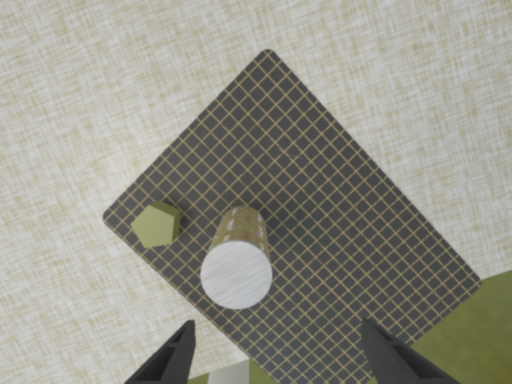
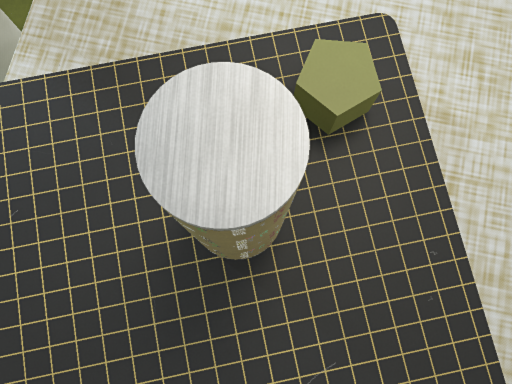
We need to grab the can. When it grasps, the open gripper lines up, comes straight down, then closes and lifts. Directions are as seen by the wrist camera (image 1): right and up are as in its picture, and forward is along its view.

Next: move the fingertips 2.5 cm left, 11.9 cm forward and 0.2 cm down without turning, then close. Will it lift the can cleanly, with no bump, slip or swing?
Yes.

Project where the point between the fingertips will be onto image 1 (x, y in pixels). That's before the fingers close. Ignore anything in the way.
[236, 267]

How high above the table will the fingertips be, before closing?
11.2 cm

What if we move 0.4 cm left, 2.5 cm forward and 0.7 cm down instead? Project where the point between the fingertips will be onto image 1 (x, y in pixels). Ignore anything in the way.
[266, 322]

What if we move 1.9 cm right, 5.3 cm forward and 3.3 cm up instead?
[303, 235]

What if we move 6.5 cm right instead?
[431, 332]
